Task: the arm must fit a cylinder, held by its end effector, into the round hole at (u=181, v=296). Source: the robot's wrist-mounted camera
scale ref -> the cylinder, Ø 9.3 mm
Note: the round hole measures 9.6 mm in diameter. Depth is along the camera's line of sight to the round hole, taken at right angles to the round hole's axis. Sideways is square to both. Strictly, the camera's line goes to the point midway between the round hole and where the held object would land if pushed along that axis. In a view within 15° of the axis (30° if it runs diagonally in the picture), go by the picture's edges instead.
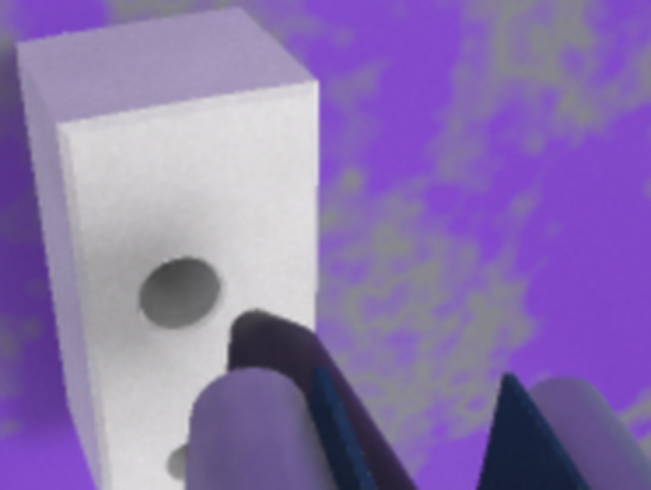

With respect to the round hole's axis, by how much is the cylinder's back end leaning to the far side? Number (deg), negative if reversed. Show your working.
Tip at (251, 327)
10 mm back along its center line: (293, 396)
If it were straight, that would be at (288, 392)
The difference has a component of 5.8 px to the far side
At about 8.38 px/mm, that's 5.8 / 8.38 = 0.7 mm
Its back end leans asin(0.7 / 10) = 4° that way, so its tip points to the near side
So: 4
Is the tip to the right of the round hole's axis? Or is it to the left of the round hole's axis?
Right
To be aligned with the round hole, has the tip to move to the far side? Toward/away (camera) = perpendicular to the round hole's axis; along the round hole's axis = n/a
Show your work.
Tip at (251, 327), round hole at (181, 296)
Gap along the axis ≈ 22.7 mm
Pushed straight in, it lands at (181, 212)
Its miss has a component of 73.5 px to the near side
Scale that way ≈ 7.38 px/mm
Offset = 73.5 / 7.38 = 10.0 mm
So: Yes
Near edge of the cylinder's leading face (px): (243, 312)
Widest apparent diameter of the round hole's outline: 84 px
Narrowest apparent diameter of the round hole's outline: 67 px
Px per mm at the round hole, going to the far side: 7.0
